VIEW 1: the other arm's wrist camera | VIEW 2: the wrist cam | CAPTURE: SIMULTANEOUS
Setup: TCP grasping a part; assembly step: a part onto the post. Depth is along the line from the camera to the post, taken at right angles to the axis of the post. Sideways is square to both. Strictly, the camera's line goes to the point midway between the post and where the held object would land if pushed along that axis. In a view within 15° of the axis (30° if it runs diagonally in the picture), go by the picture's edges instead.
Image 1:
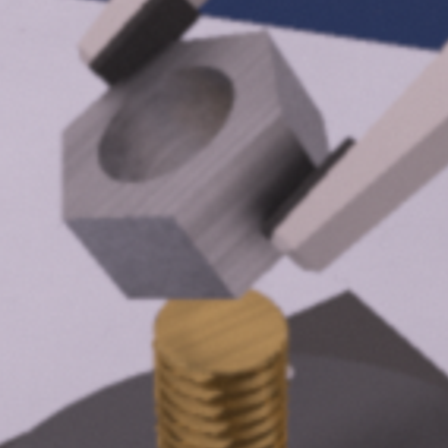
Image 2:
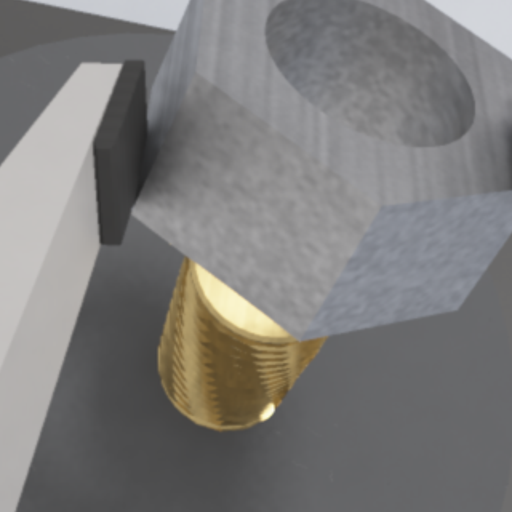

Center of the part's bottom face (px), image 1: x=227, y=207
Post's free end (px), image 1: x=219, y=323
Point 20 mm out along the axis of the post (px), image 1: x=217, y=230
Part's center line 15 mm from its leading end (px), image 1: x=182, y=146
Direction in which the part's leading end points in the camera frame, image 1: [0.50, 0.67, 0.55]
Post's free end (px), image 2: x=276, y=257
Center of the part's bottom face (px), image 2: x=299, y=197
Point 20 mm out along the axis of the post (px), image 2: x=302, y=203
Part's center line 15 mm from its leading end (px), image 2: x=352, y=103
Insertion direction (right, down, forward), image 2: [-0.21, 0.44, 0.87]
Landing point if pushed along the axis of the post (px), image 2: x=267, y=264
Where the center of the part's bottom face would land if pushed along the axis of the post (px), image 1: x=229, y=323
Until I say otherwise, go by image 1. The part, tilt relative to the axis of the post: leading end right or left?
Right
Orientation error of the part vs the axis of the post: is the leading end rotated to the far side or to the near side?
Far side
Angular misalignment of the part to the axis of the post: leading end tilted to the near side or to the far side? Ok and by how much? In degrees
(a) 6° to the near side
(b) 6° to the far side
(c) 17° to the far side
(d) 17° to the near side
b
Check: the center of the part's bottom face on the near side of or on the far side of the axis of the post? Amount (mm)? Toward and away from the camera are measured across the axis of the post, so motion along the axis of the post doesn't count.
0.1 mm to the near side
